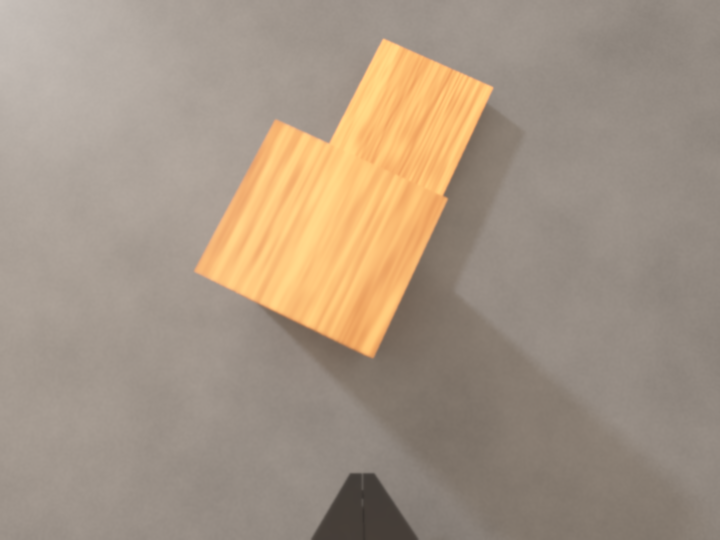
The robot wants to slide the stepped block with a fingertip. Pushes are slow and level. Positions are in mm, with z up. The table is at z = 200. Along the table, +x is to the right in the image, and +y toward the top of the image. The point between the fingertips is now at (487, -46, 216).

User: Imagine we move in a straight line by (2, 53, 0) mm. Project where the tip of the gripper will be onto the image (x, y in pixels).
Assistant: (368, 286)

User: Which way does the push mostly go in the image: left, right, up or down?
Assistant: up

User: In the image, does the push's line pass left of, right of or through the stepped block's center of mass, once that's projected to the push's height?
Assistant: Right of it

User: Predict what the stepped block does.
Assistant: It slides, and turns counterclockwise by about 10° (seen from above).
